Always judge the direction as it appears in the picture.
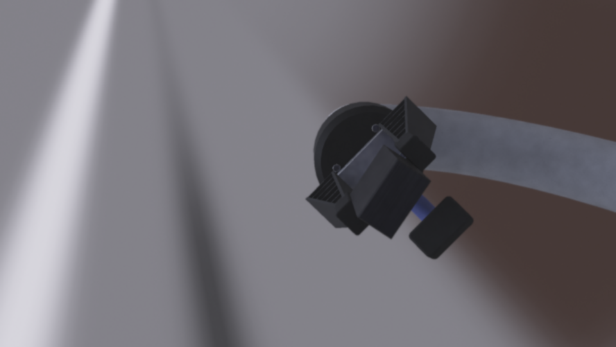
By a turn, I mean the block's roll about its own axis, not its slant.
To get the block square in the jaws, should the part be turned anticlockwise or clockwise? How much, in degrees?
11° clockwise
